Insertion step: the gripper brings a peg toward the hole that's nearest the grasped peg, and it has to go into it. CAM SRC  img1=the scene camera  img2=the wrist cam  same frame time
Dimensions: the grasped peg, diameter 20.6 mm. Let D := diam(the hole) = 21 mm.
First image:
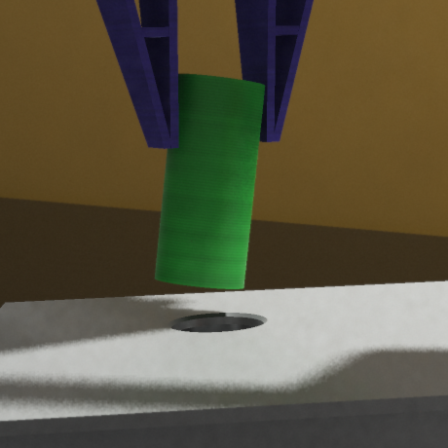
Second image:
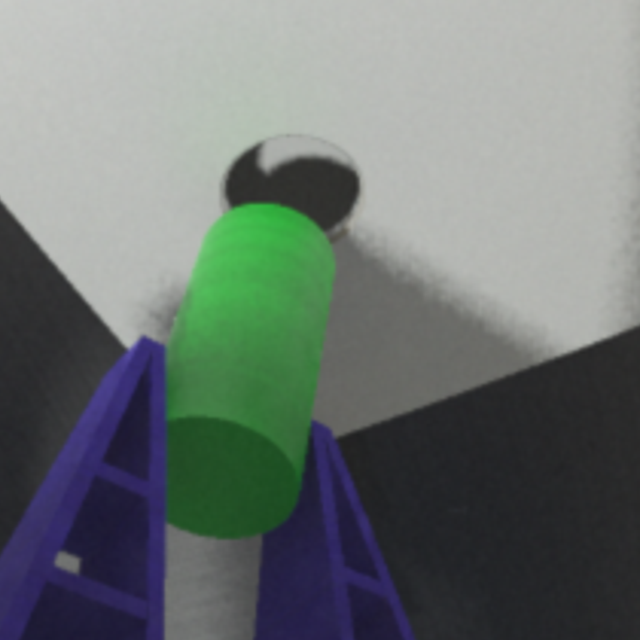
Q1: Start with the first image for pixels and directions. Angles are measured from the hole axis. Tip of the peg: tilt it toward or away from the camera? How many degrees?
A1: Away, 4°

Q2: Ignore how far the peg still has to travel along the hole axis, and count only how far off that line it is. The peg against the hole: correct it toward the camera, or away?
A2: toward the camera

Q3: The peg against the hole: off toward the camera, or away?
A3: away

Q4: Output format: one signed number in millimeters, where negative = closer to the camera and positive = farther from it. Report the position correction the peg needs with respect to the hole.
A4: -6.6

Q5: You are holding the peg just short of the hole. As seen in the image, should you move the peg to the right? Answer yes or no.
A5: Yes

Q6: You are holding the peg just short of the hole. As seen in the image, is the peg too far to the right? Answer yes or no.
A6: No

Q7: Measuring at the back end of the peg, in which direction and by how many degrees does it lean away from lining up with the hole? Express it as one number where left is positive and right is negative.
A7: -9°
